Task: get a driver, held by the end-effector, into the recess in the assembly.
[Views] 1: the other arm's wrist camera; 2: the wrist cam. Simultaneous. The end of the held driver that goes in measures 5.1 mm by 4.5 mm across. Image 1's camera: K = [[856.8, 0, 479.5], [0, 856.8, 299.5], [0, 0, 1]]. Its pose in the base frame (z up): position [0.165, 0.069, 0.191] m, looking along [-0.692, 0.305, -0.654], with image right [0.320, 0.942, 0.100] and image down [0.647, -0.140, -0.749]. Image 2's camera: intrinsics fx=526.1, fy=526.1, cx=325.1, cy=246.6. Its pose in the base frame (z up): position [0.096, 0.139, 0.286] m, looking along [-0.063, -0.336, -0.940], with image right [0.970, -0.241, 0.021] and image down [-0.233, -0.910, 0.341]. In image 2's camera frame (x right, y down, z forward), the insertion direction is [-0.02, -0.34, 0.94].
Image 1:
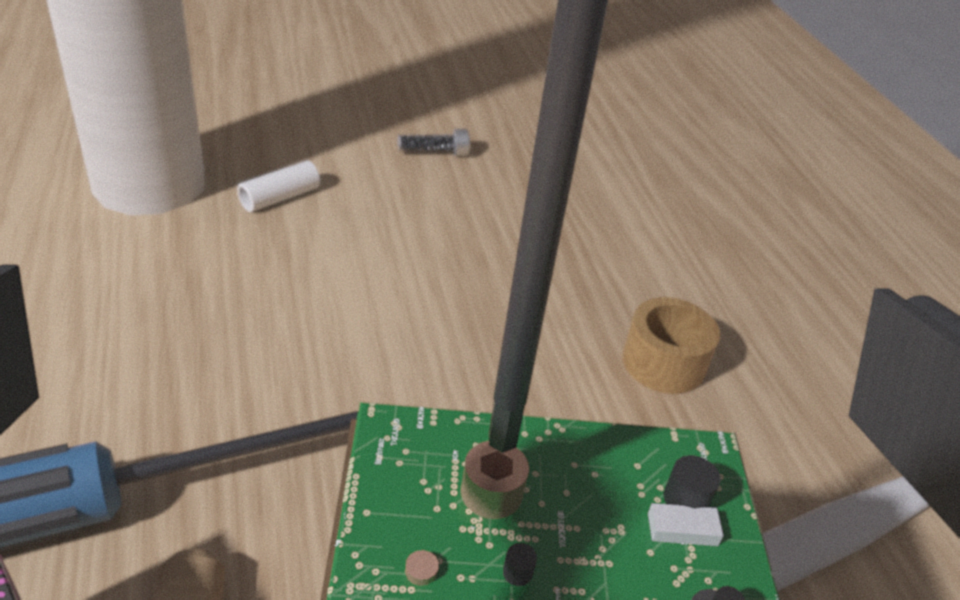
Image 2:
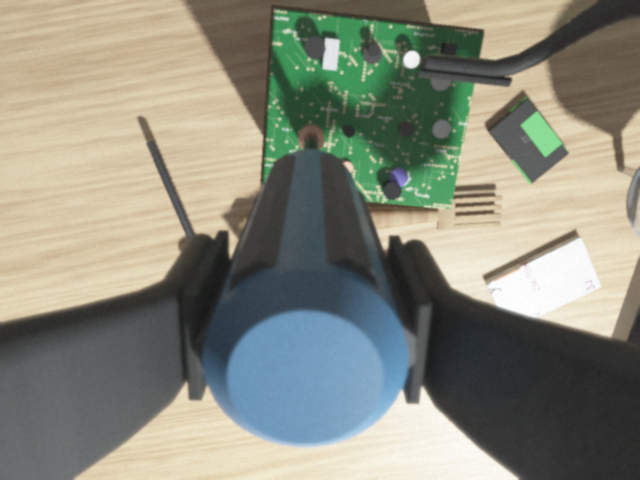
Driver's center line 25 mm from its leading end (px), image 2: x=311, y=153
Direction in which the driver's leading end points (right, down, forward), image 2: [-0.02, -0.34, 0.94]
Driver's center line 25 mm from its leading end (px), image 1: x=523, y=324
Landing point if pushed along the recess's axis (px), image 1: x=497, y=465
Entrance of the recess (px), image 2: x=311, y=139
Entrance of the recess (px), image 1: x=496, y=465
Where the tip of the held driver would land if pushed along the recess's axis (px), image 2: x=311, y=139

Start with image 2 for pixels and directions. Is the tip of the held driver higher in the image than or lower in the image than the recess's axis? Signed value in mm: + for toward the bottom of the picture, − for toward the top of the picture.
-0.2
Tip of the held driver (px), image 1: x=502, y=441

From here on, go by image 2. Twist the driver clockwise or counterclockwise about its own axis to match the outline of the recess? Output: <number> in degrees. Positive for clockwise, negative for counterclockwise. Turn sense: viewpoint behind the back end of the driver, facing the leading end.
0
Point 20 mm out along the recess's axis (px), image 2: x=311, y=148
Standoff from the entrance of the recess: 6.1 mm
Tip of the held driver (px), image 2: x=311, y=141
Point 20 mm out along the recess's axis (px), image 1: x=512, y=380
